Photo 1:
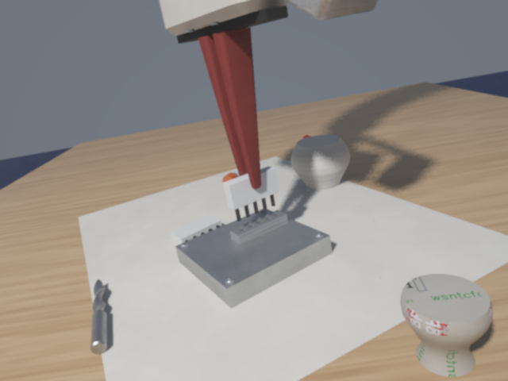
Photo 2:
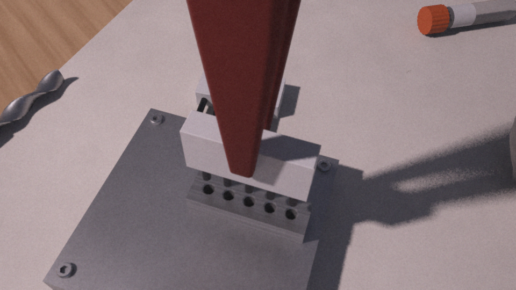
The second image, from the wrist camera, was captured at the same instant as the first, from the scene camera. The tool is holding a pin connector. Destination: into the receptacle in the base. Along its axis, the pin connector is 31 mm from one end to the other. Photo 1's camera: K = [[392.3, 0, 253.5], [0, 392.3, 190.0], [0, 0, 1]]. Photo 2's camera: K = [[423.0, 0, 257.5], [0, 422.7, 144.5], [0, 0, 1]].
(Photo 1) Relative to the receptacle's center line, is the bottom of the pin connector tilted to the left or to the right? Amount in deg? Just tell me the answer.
0 deg

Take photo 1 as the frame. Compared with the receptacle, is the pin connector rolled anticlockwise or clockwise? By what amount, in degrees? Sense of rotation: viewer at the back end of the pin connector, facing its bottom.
0 deg
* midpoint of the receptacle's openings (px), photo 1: [258, 222]
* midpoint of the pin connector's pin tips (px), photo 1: [256, 212]
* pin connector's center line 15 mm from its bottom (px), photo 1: [253, 194]
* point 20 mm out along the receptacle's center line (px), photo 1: [254, 198]
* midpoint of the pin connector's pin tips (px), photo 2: [249, 189]
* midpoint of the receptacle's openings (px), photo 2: [249, 200]
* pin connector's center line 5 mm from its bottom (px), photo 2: [249, 182]
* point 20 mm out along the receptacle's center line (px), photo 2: [249, 172]
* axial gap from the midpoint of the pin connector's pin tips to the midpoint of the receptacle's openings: 7.9 mm
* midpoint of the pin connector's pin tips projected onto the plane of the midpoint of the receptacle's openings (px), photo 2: [249, 200]
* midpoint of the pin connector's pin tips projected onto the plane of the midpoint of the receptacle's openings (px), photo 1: [258, 222]
